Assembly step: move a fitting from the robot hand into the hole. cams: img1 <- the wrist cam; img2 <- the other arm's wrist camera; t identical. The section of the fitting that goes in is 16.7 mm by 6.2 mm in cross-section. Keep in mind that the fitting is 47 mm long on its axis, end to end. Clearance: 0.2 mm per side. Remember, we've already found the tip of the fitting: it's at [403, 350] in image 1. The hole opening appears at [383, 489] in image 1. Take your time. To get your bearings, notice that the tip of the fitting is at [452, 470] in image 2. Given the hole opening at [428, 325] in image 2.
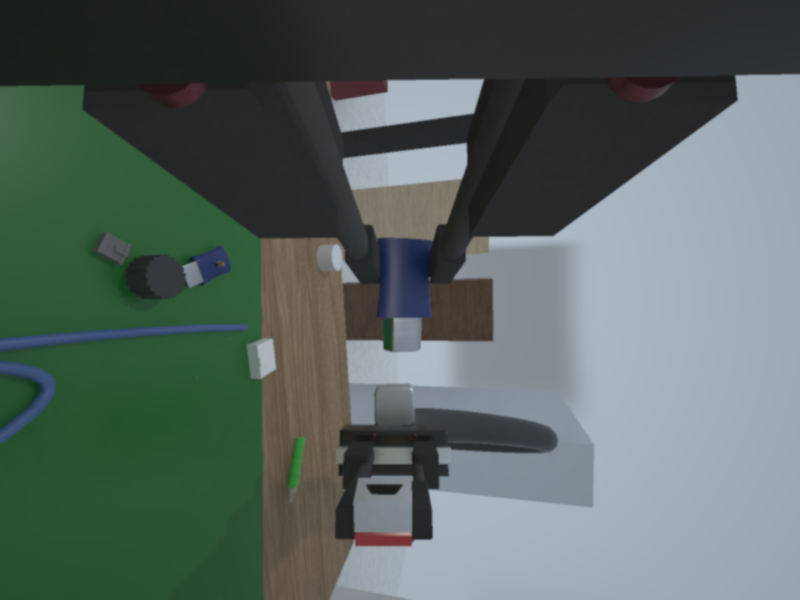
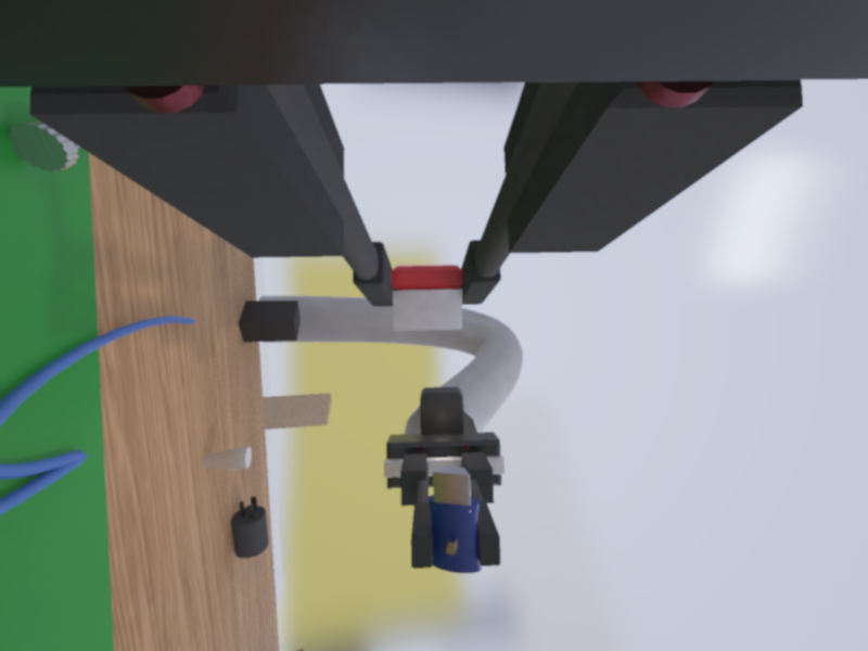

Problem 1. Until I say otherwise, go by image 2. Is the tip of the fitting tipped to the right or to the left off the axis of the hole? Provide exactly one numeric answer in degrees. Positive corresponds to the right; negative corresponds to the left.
-1.5
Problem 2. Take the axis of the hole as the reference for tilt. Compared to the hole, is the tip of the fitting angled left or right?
Left.
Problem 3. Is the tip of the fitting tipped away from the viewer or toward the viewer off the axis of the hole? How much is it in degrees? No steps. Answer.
Away, 6.0°
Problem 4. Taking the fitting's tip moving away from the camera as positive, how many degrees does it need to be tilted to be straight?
-6.0°
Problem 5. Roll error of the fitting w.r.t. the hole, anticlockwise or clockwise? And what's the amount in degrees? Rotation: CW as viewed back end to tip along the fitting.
Anticlockwise, 14.2°
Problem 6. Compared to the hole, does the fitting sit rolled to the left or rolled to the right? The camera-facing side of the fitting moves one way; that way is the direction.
Left
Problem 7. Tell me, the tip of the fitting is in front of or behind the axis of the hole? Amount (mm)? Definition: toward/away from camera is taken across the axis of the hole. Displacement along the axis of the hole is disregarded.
Behind, 4 mm
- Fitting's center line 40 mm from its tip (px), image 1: [405, 255]
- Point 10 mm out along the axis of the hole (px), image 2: [428, 349]
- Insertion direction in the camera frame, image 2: [-0.02, -0.98, -0.21]
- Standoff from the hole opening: 67 mm
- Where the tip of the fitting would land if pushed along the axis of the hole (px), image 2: [451, 323]
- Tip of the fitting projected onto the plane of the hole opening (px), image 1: [404, 494]
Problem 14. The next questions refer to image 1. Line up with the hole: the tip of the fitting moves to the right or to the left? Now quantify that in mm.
Left, 9 mm
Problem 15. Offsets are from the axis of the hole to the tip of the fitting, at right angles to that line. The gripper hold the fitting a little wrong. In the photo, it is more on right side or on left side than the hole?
Right side
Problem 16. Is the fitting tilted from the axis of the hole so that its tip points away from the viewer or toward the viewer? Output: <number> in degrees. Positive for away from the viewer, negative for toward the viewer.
-6.0
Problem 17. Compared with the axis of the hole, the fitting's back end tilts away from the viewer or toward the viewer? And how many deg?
Away, 6.0°
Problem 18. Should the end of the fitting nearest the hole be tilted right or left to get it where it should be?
right
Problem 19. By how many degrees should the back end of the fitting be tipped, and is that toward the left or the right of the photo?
1.6°, toward the left.
